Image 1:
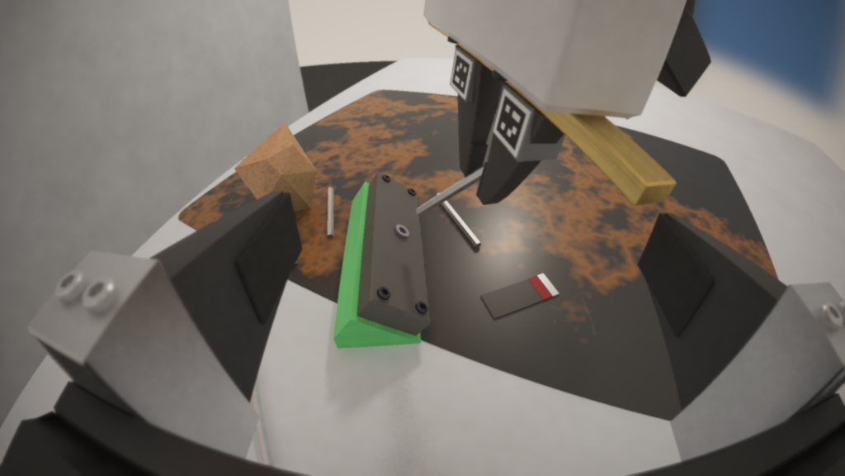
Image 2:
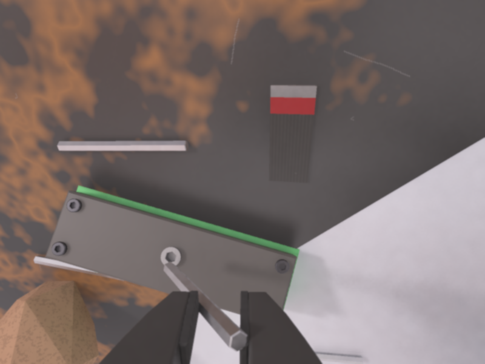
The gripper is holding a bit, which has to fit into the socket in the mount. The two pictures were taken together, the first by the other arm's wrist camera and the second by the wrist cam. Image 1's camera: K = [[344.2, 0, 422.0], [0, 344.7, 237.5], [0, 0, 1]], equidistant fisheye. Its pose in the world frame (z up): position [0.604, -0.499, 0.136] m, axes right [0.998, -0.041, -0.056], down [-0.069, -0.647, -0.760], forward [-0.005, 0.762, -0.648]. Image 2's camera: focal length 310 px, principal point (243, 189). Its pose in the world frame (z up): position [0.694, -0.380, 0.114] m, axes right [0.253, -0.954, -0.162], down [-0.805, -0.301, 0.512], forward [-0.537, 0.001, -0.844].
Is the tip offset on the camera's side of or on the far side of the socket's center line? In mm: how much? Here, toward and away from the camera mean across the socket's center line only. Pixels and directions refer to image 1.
4 mm to the camera's side
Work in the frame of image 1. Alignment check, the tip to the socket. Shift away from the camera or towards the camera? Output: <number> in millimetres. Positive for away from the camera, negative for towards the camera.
4
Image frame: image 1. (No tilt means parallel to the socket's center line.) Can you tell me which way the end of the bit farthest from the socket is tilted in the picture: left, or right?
Right
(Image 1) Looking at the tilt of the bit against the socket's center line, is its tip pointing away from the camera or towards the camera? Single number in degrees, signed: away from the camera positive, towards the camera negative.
25
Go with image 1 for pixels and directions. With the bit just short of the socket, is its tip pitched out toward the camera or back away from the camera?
Back away from the camera
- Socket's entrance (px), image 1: (402, 230)
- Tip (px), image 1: (419, 211)
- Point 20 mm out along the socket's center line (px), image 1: (424, 203)
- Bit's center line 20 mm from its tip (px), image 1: (443, 196)
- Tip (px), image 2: (169, 267)
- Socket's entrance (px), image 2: (170, 257)
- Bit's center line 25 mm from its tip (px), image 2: (189, 289)
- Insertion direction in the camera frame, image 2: [-0.01, 0.10, 1.00]
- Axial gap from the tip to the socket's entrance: 16 mm
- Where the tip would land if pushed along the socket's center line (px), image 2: (177, 261)
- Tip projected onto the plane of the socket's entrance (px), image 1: (401, 233)
